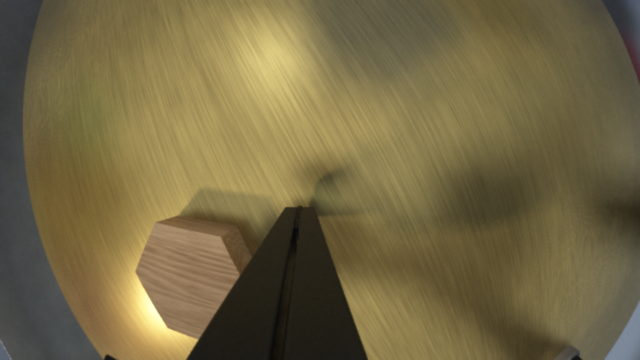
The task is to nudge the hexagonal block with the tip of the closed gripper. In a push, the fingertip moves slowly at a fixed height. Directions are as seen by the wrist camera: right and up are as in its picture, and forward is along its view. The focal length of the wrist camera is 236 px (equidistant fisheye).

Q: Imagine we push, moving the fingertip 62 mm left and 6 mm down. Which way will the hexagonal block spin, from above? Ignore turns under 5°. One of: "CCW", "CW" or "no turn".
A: CCW

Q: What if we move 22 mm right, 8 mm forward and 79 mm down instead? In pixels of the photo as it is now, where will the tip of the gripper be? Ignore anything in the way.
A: [340, 339]

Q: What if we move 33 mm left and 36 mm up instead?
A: [236, 145]
